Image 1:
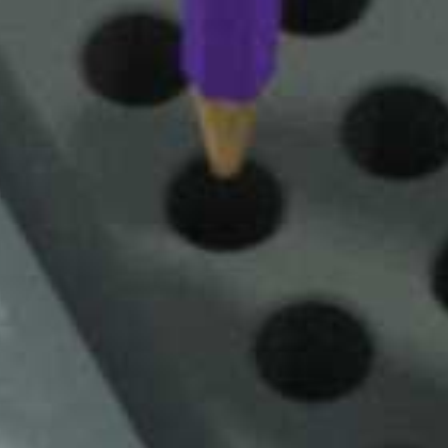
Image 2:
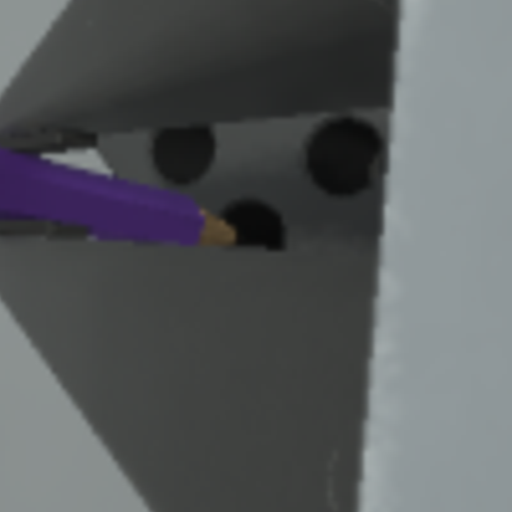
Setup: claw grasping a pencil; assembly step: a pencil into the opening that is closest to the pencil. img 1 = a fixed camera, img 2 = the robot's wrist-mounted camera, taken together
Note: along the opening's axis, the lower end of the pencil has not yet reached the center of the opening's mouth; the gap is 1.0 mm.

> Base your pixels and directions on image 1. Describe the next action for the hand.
Tilt the pencil's rear end 3° towards the camera, pivoting on its leading end. Then guide it straight in.
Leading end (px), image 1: [224, 195]
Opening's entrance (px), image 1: [225, 199]
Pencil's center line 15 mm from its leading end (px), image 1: [228, 101]
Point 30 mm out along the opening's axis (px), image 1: [227, 20]
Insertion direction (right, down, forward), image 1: [0.03, 0.47, 0.88]
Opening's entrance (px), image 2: [247, 238]
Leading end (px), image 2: [244, 239]
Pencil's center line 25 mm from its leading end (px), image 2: [161, 220]
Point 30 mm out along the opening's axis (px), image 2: [145, 226]
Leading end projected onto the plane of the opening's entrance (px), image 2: [247, 240]
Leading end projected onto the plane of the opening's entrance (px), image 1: [224, 201]
